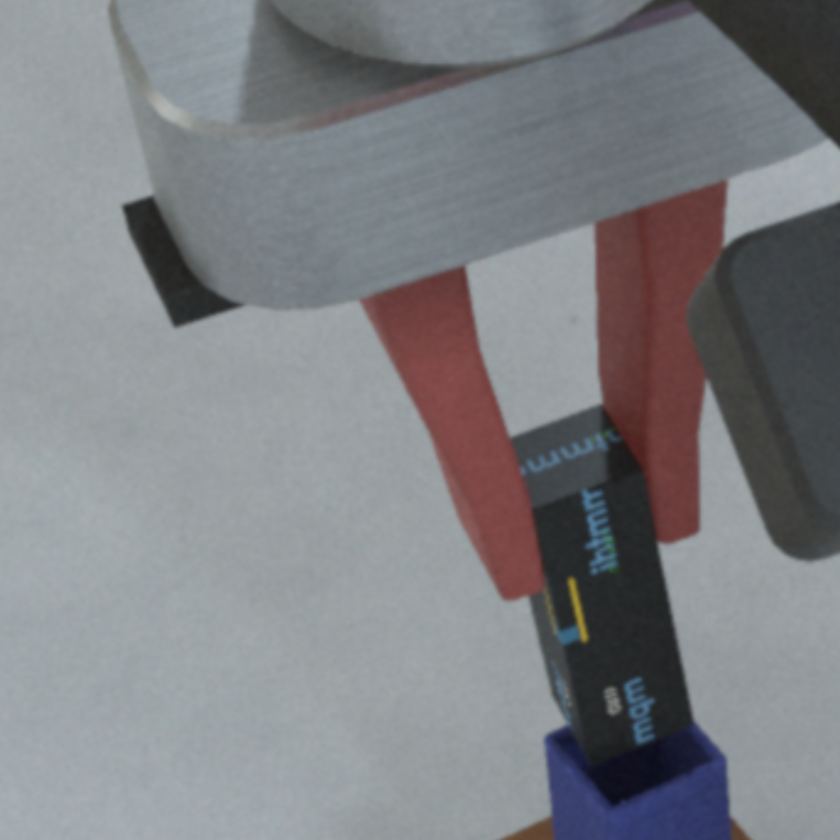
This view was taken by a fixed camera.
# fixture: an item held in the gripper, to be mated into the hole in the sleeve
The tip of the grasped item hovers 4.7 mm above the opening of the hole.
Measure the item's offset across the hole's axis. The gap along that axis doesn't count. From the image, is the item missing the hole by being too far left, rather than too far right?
Yes

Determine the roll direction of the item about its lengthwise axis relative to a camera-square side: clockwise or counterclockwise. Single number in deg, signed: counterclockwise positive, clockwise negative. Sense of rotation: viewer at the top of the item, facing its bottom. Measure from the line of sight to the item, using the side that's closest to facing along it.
12

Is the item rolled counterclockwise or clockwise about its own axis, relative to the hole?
Clockwise

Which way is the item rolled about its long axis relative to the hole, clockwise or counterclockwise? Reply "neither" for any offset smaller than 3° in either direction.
Clockwise

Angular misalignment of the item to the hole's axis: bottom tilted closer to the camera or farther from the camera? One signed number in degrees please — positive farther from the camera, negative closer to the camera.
2

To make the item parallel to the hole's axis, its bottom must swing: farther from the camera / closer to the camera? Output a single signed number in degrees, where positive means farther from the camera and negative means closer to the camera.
-2

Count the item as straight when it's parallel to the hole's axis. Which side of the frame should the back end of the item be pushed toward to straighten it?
Right

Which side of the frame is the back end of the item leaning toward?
Left

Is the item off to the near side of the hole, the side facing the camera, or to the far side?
far

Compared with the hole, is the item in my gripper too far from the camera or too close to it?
It's too far from the camera.
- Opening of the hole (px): (634, 747)
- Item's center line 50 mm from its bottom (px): (574, 489)
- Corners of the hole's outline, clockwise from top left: (556, 736), (656, 692), (713, 757), (612, 803)
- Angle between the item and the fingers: 3°
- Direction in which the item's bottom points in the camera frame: [0.07, 0.77, 0.63]
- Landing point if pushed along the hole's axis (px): (625, 732)
